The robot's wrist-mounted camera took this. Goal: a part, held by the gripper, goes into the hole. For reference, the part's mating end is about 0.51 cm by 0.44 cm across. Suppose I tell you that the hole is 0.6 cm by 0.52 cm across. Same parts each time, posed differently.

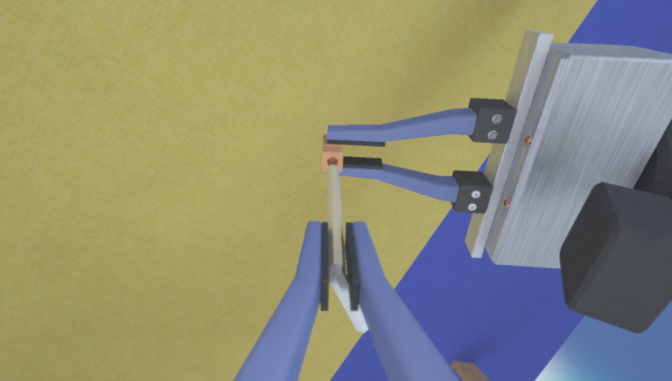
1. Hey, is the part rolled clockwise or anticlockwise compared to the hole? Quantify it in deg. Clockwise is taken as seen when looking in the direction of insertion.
23 degrees anticlockwise
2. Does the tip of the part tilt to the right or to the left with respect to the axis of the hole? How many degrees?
0 degrees

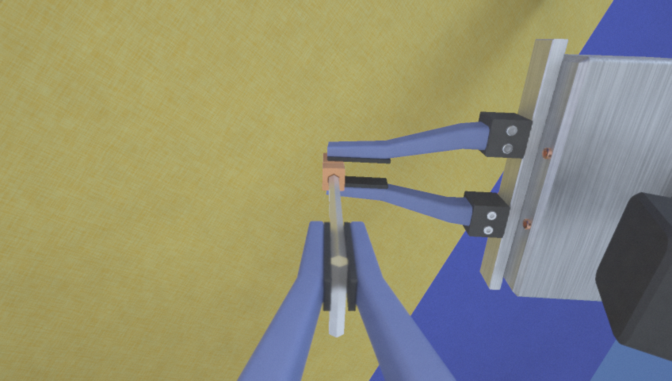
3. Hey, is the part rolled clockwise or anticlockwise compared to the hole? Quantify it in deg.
0 degrees
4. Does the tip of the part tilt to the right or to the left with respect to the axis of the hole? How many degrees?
0 degrees
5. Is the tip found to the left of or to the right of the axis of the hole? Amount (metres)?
0.0000 m

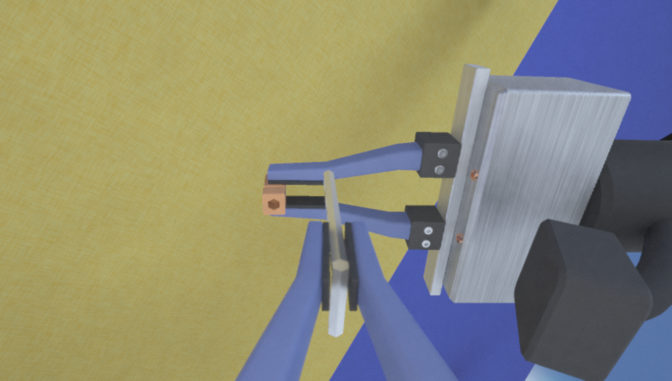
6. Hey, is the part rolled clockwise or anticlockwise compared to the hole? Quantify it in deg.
1 degree clockwise
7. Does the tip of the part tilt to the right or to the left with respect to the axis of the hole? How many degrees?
2 degrees right
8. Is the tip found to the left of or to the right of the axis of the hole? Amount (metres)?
0.0252 m right

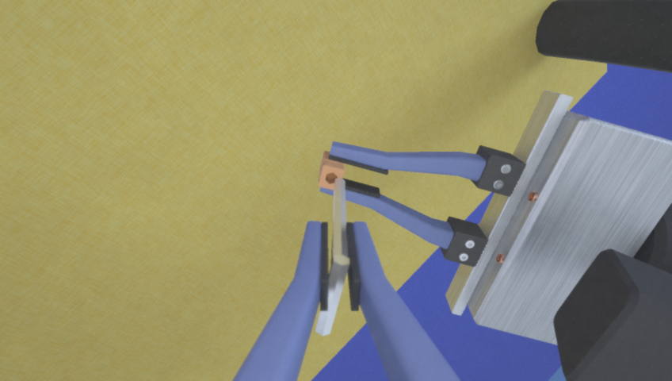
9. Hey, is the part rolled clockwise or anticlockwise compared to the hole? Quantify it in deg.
2 degrees anticlockwise
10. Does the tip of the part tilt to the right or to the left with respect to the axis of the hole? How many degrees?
1 degree right
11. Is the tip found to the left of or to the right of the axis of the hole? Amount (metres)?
0.0037 m right

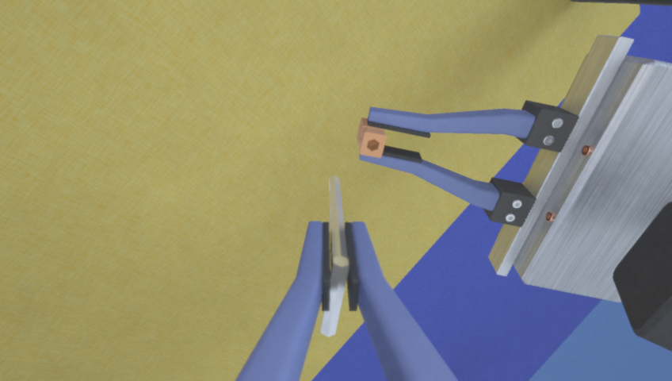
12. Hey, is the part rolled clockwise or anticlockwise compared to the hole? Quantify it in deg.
2 degrees anticlockwise
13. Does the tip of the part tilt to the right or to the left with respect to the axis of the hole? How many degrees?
2 degrees left
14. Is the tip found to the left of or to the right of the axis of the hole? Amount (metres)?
0.0194 m left

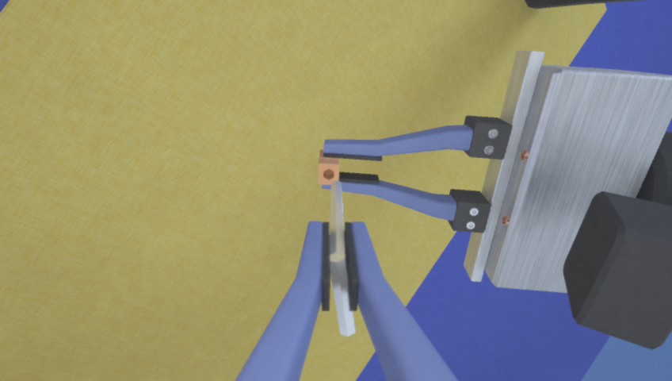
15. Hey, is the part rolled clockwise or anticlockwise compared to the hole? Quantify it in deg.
11 degrees anticlockwise
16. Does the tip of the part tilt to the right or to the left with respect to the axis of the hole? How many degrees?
1 degree right
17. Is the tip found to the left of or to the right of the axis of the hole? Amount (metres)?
0.0033 m right

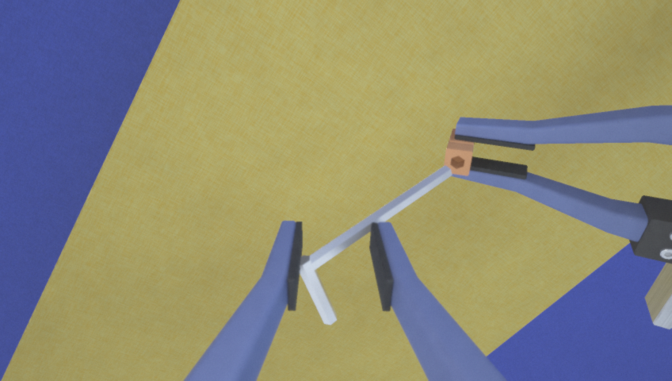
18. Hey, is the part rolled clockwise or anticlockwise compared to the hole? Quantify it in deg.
18 degrees anticlockwise
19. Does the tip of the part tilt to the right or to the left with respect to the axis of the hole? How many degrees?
31 degrees right
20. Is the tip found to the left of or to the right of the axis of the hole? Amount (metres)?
0.0028 m left
